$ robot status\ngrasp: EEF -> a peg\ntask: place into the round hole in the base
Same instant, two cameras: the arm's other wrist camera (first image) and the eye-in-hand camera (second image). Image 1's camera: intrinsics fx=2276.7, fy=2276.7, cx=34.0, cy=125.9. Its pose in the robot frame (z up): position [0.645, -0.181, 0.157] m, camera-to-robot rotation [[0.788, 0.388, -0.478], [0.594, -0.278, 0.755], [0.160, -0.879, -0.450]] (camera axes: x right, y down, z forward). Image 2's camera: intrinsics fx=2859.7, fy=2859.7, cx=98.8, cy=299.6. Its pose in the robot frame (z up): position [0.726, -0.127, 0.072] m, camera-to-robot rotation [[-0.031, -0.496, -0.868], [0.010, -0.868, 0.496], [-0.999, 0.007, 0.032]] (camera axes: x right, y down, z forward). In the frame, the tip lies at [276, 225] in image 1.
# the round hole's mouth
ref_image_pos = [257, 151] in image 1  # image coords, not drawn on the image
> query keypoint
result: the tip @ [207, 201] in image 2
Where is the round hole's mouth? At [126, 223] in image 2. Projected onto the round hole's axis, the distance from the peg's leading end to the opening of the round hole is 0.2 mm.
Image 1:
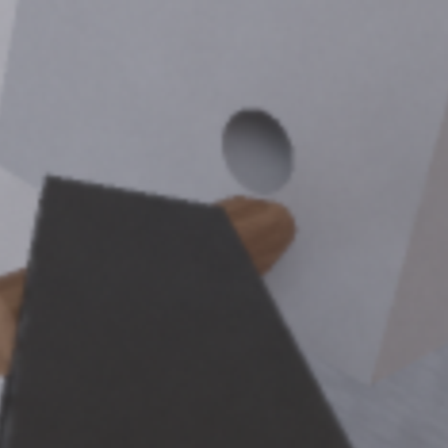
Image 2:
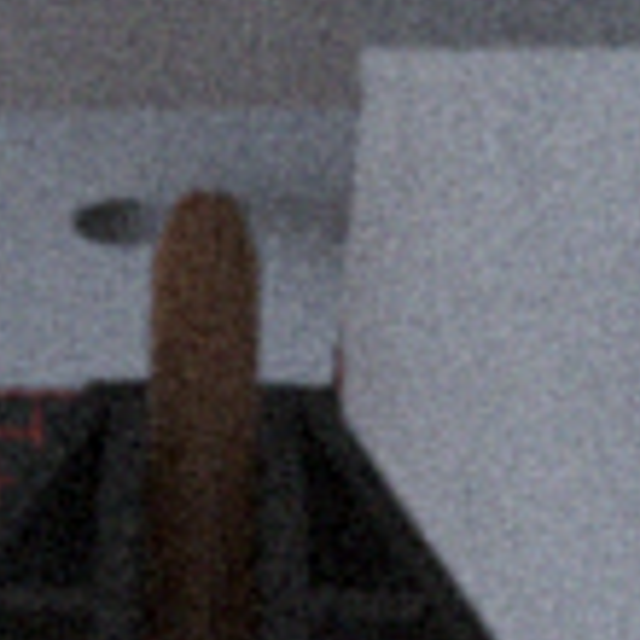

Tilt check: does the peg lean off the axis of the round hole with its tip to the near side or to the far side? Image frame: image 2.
near side

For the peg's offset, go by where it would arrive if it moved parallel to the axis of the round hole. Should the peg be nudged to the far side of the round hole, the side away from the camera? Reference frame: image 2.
Yes

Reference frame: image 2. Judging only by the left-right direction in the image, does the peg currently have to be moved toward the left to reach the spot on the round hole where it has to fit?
Yes

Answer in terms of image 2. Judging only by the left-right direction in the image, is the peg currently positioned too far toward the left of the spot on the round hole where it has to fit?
No

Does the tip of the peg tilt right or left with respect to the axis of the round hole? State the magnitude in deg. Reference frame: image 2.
right, 1 degree
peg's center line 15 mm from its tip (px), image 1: [151, 270]
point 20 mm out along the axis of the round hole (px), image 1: [92, 218]
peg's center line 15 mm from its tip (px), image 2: [203, 433]
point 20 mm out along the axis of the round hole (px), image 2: [126, 526]
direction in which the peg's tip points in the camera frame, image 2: [0.03, -0.93, 0.36]
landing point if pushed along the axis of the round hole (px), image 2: [207, 198]
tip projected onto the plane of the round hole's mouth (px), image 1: [278, 224]
